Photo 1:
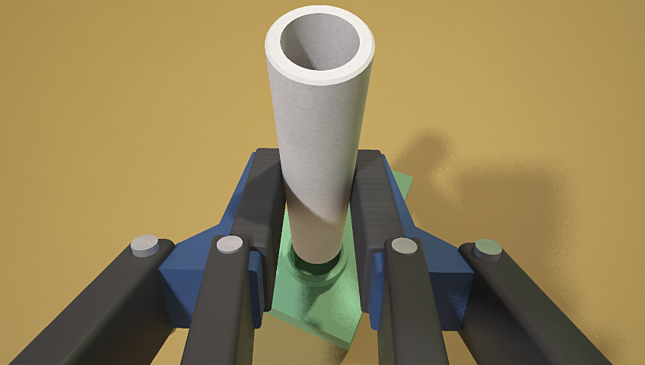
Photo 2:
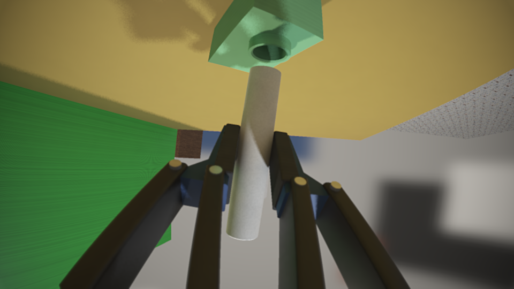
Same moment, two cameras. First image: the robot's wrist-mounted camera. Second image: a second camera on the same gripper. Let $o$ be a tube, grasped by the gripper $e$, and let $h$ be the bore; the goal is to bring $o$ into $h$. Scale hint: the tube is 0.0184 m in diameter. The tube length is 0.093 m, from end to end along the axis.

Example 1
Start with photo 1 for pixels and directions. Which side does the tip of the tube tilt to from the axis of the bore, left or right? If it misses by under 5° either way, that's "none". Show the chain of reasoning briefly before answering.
Tip at [317, 239]
50 mm back along its center line: [318, 170]
If it were straight, that would be at [307, 175]
The difference has a component of 11.5 px right
At about 3.89 px/mm, that's 11.5 / 3.89 = 3.0 mm
Its tail end leans asin(3.0 / 50) = 3° that way, so its tip points left
Answer: none
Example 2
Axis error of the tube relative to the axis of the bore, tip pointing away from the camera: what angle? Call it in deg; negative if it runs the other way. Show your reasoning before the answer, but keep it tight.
Tip at [317, 239]
50 mm back along its center line: [318, 170]
If it were straight, that would be at [307, 175]
The difference has a component of 2.9 px farther from the camera
At about 3.43 px/mm, that's 2.9 / 3.43 = 0.8 mm
Its tail end leans asin(0.8 / 50) = 1° that way, so its tip points closer to the camera
Answer: -1
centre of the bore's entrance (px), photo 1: [315, 249]
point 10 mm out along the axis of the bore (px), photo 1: [313, 241]
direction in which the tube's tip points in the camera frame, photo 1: [-0.02, 0.47, 0.88]
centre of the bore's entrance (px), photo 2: [269, 54]
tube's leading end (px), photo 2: [265, 72]
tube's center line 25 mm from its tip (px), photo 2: [259, 113]
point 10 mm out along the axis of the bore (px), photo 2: [268, 69]
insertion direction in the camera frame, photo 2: [0.09, -0.99, 0.07]
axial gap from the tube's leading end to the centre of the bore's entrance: 12.1 mm
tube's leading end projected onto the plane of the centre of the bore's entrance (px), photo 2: [267, 54]
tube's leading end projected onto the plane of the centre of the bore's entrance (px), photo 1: [318, 249]
